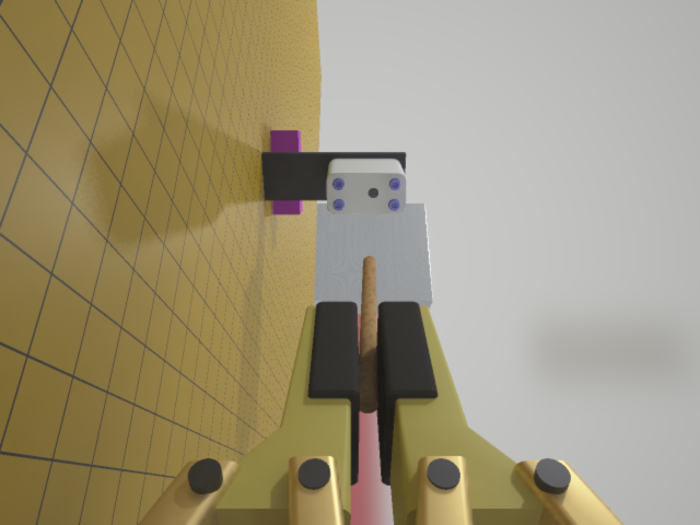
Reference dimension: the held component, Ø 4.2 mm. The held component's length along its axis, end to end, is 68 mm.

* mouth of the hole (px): (373, 193)
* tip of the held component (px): (369, 261)
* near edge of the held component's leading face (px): (368, 255)
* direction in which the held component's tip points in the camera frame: [0.05, -0.41, 0.91]
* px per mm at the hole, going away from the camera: 2.1
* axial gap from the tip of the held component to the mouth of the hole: 73.4 mm
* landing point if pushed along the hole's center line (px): (363, 195)

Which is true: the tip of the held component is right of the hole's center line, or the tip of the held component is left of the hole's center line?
left

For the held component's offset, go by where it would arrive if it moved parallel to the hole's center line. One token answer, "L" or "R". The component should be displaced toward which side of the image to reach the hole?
R

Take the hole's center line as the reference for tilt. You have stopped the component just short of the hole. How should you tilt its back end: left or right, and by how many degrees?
Right, 3°

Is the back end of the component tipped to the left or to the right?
left

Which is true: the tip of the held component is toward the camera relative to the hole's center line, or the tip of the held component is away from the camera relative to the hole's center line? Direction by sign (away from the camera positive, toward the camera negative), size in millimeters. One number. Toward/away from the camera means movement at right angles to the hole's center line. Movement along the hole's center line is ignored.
0.7
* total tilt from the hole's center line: 3 deg
